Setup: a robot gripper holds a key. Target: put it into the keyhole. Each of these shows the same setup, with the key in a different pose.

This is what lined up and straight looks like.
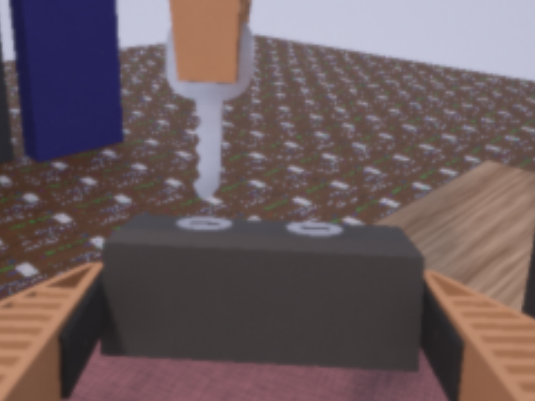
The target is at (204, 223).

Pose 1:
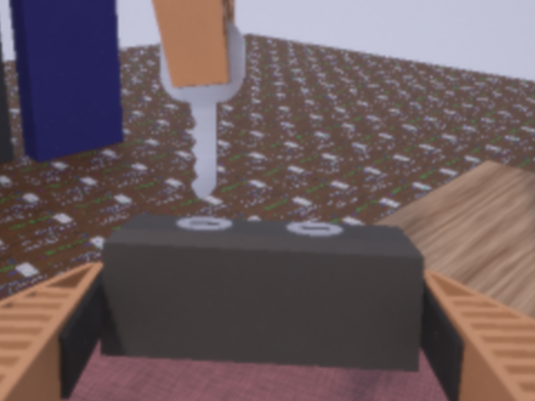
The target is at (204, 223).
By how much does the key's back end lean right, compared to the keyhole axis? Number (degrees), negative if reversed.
-2.1

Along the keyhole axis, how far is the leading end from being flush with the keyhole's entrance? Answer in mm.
5.1 mm

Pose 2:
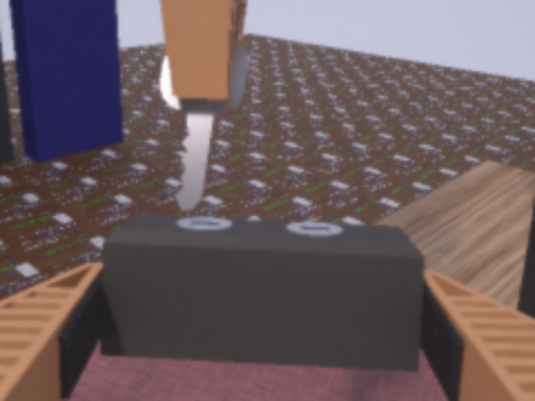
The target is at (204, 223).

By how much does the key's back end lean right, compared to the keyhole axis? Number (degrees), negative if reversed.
6.1

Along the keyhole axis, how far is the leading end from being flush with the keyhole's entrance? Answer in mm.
3.1 mm

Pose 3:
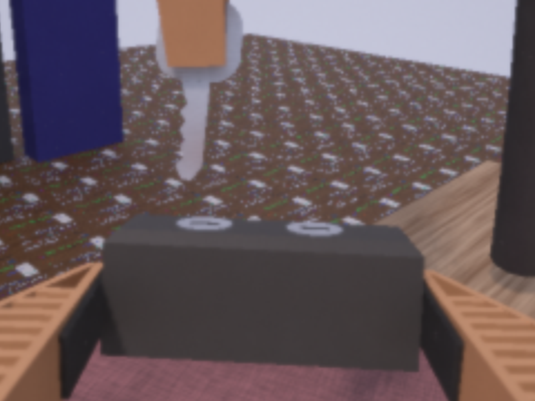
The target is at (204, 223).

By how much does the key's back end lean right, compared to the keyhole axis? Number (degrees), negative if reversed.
3.6

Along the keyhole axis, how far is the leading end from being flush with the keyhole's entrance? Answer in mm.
9.7 mm

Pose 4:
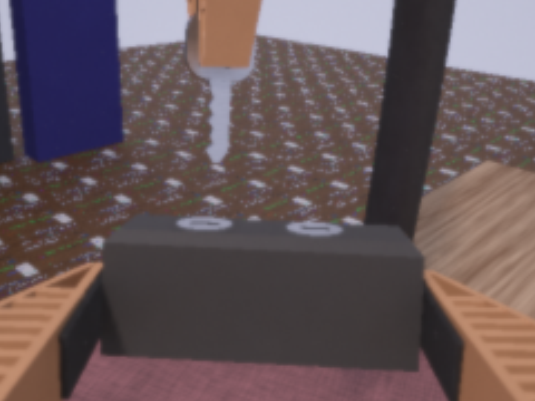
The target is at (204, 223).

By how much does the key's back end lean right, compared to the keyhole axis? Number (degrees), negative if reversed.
0.8

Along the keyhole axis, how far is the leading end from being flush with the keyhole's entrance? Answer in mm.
10.6 mm

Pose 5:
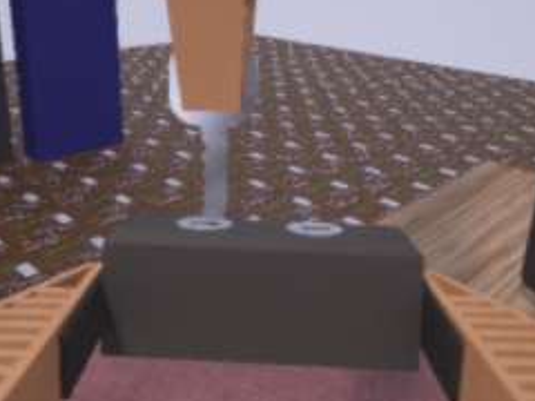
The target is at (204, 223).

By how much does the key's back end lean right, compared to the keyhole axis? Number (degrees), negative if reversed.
-1.3

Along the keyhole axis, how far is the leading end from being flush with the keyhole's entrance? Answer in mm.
0.5 mm

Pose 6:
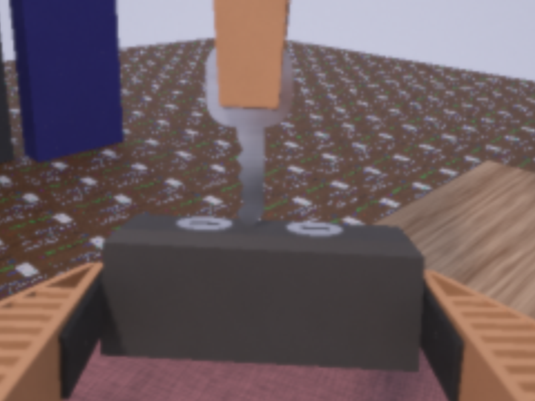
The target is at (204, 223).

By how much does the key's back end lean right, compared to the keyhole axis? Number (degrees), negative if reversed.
-2.2

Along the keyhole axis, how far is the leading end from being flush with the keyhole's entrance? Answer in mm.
0.2 mm
